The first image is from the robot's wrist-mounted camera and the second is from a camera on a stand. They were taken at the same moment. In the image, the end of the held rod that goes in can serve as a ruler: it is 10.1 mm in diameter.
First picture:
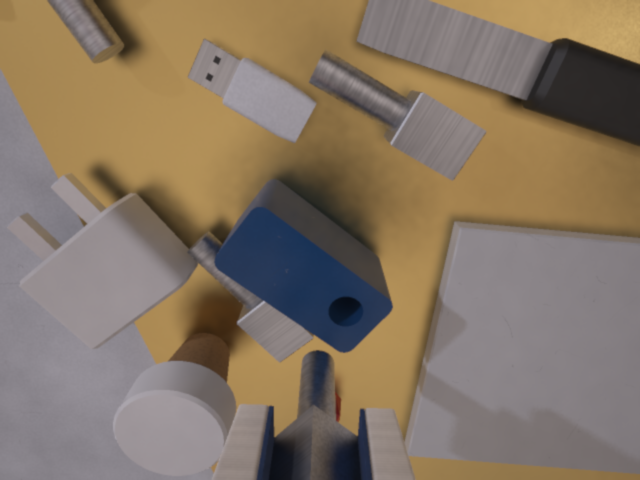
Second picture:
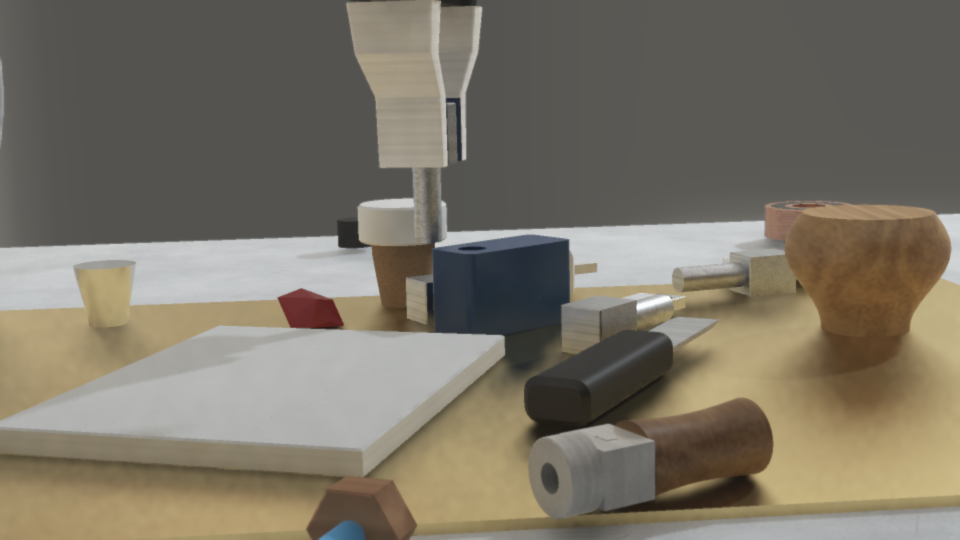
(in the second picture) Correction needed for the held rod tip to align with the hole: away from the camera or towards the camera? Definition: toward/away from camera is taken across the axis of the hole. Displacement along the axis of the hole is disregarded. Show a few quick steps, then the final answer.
The second picture: leading end at (428, 241), hole at (472, 248)
The first picture: leading end at (318, 363), hole at (345, 311)
Let g be the gap along the axis, d the offset away from the second picture's camera, and s the offset to the right in the second picture
s ≈ -15.6 mm
In the second picture it looks 3.0 mm out along the axis: 0.99 g + 0.14 d = 3.0
In the first picture it looks -9.8 mm across the axis (right is positive): -0.99 d - 0.12 s = -9.8
Solving: g = 1.4 mm, d = 11.8 mm
=> towards
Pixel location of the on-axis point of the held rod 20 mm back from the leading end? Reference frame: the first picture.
(316, 413)
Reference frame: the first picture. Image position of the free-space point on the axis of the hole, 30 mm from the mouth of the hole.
(351, 383)
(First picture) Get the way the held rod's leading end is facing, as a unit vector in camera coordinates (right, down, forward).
[0.01, -0.38, 0.93]
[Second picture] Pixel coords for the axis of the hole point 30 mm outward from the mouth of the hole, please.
(469, 164)
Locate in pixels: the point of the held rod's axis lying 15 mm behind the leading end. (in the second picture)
(427, 200)
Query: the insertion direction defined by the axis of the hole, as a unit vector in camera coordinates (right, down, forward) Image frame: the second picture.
[0.02, 0.99, 0.16]
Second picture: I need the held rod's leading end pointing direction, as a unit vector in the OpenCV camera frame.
[0.02, 0.99, 0.16]
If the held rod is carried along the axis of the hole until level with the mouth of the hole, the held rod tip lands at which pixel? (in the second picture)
(428, 245)
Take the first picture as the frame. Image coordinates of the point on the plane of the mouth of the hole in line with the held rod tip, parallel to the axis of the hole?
(318, 360)
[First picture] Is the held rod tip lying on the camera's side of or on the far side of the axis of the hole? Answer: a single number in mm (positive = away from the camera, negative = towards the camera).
17.5
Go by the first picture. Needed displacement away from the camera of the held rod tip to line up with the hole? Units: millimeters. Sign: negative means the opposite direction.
-17.5
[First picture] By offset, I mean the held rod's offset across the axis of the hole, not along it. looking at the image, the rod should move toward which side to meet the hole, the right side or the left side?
the right side
